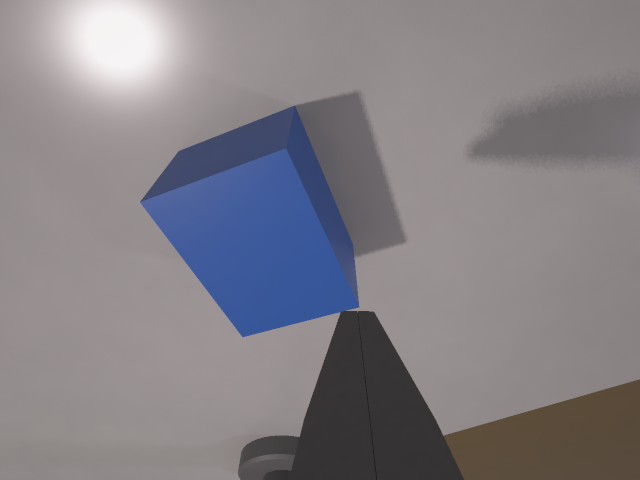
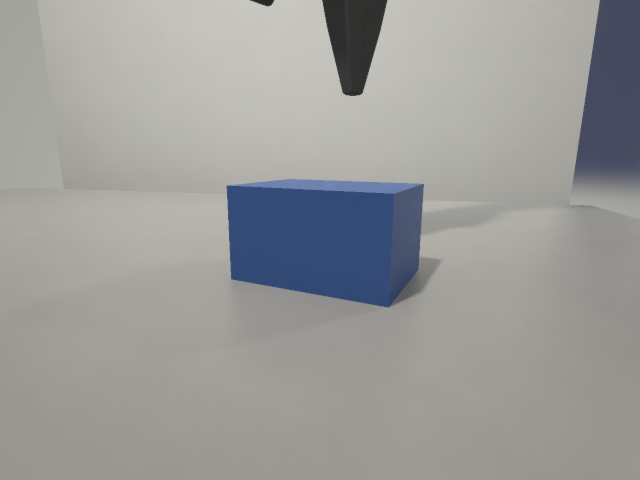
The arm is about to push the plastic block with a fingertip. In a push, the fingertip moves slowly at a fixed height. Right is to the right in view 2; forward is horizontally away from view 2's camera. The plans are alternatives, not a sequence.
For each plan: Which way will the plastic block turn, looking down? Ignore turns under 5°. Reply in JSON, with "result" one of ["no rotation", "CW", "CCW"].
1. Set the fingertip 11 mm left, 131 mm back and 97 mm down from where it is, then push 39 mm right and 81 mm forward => {"result": "CCW"}
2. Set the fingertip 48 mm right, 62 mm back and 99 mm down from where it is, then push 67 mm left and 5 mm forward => {"result": "CW"}
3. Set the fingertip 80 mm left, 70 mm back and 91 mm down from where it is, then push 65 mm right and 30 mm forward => {"result": "CW"}
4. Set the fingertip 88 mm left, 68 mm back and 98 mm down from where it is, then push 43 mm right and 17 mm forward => {"result": "CW"}
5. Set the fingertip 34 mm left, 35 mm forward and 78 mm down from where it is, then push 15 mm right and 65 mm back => {"result": "CCW"}
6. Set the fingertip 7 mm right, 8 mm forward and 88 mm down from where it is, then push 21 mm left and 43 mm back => {"result": "no rotation"}
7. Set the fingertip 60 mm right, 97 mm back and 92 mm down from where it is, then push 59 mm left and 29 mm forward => {"result": "CW"}
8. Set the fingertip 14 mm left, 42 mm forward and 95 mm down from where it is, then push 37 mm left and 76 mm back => {"result": "CCW"}
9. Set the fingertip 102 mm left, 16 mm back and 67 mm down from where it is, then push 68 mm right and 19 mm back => {"result": "no rotation"}
